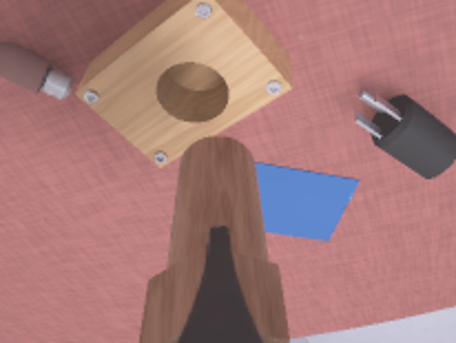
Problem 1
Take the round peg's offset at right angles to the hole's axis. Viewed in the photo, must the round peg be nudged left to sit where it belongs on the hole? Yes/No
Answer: Yes
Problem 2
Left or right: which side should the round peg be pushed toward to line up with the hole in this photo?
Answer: left
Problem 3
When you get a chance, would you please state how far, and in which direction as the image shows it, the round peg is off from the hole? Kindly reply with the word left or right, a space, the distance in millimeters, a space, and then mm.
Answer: right 13.1 mm
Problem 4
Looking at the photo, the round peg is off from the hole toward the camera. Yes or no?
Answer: Yes
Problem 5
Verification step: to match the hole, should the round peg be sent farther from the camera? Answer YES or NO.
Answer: YES
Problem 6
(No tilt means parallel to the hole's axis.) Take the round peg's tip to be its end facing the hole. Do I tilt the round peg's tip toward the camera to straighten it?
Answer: Yes.
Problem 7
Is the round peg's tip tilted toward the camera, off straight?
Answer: No.
